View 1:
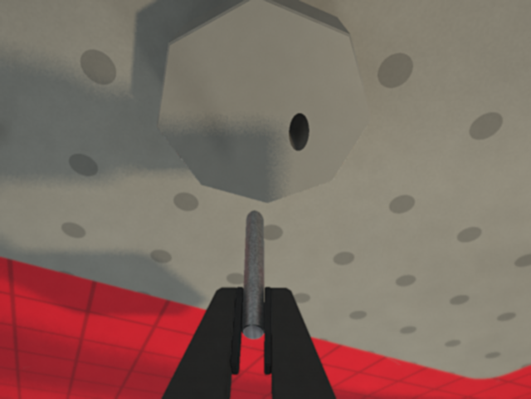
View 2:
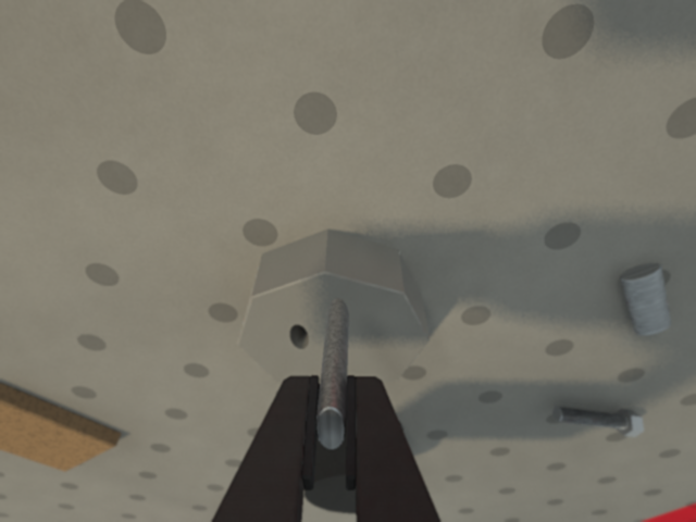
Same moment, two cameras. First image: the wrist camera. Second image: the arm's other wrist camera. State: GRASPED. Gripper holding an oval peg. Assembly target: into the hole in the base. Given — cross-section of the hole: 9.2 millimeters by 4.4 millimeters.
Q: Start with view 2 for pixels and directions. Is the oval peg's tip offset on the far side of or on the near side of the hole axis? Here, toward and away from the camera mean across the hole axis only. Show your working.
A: View 2: tip at (338,316), hole at (299,337)
View 1: tip at (255,221), hole at (299,132)
Let g be the gap along the axis, d the offset away from view 2's camera, and s the offset to the right in view 2
s ≈ 7.8 mm
In view 2 it looks -4.5 mm out along the axis: 0.79 g + 0.61 d - 0.03 s = -4.5
In view 1 it looks 18.2 mm out along the axis: 0.49 g - 0.83 d - 0.26 s = 18.2
Solving: g = 9.2 mm, d = -18.9 mm
Final answer: near side

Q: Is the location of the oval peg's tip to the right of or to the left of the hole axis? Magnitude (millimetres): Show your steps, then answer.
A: Tip at (338,316), hole at (299,337)
Gap along the axis ≈ 9.2 mm
Pushed straight in, it lands at (339,282)
Its miss has a component of 35.2 px right
Scale that way ≈ 4.53 px/mm
Offset = 35.2 / 4.53 = 7.8 mm
Final answer: 7.8 mm right

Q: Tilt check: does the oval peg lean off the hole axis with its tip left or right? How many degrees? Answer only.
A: 2 degrees right

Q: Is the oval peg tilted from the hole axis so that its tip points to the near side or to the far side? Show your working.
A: If it were straight, the oval peg would be seen about 49° from end-on
It's seen about 39° from end-on
Its tail end leans 49 - 39 = 10° to the near side, so its tip points to the far side
Final answer: far side
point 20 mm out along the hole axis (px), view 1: (307,191)
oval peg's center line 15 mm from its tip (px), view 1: (254,282)
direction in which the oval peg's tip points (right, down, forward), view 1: [-0.01, -0.78, 0.62]
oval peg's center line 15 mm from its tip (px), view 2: (334,376)
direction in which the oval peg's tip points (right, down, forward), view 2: [0.02, -0.51, 0.86]
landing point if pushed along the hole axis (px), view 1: (256,195)

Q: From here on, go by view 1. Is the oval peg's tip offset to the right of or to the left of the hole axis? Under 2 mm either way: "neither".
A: left

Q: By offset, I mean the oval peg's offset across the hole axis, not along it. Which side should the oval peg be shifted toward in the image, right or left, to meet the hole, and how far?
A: Right, 10.5 mm
